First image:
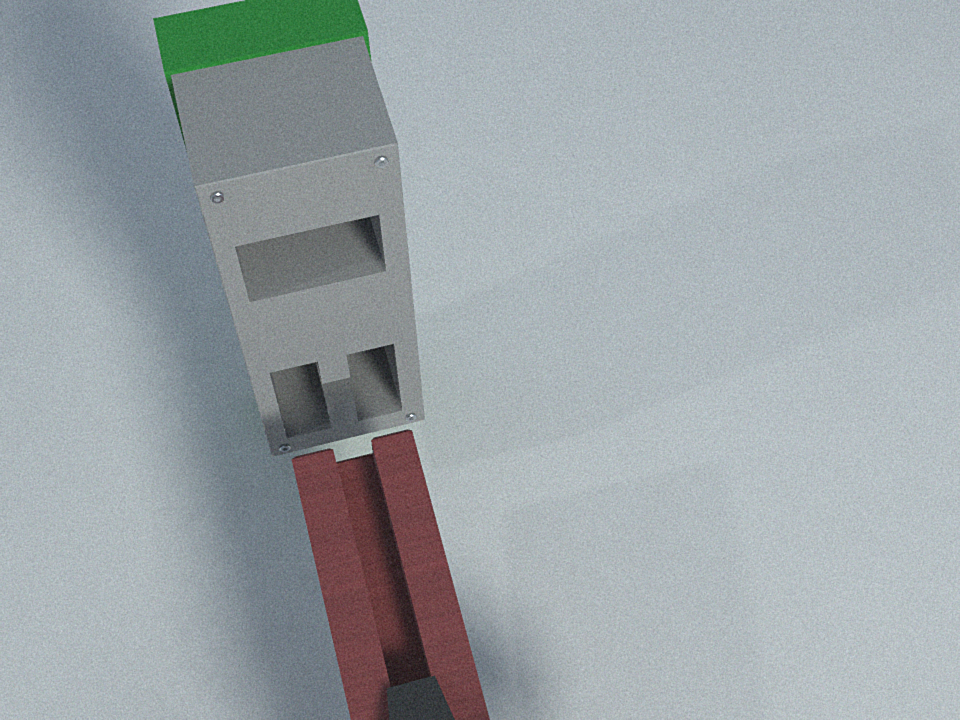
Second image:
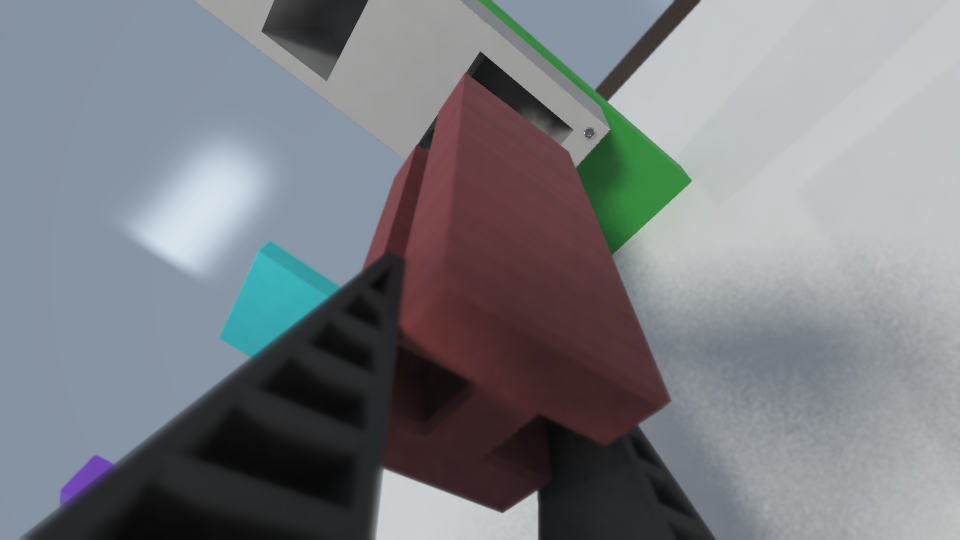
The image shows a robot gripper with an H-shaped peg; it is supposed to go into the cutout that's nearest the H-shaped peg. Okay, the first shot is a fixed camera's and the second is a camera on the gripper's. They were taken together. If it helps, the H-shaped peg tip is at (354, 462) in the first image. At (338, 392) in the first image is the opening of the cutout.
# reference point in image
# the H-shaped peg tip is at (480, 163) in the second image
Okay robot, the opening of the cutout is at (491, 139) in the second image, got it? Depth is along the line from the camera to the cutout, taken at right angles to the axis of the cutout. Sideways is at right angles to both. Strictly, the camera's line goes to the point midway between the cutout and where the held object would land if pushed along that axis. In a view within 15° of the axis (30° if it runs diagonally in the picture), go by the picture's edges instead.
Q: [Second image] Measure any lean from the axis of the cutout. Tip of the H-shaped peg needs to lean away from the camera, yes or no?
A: Yes
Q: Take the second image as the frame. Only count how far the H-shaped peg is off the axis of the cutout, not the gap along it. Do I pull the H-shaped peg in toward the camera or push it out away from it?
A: Pull it in toward the camera, 0.7 mm.
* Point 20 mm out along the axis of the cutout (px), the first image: (350, 438)
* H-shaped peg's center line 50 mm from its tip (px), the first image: (388, 599)
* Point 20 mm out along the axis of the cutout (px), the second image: (485, 153)
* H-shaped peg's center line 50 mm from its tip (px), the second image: (480, 245)
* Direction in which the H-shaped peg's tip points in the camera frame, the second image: [0.00, -0.59, 0.81]
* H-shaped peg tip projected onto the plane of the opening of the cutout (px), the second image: (491, 140)
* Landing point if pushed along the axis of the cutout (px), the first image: (336, 393)
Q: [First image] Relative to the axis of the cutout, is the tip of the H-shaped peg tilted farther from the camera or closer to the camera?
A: Closer
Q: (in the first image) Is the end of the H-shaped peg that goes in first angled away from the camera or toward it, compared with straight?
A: toward
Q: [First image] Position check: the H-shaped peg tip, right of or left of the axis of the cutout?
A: Left
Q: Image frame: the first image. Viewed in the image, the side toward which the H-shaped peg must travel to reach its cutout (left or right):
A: Right
